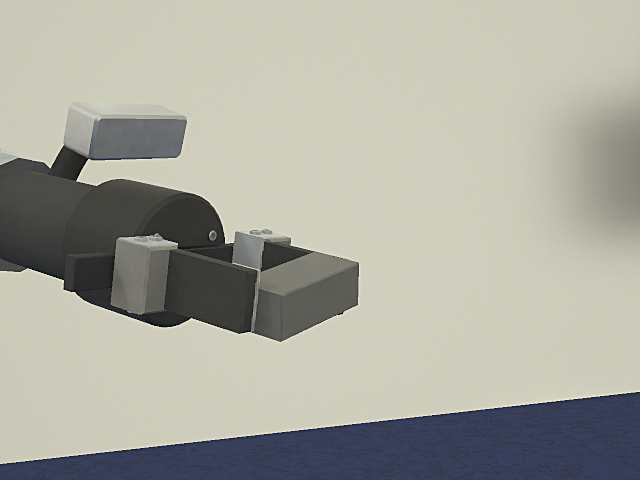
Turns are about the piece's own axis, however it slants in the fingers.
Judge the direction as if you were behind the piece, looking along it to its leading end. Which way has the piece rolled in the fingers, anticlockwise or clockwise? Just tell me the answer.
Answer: clockwise

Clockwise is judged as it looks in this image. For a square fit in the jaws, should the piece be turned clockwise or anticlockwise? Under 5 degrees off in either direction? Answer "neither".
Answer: clockwise

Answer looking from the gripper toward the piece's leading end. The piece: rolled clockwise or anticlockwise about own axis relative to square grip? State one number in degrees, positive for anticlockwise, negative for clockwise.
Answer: -10.4
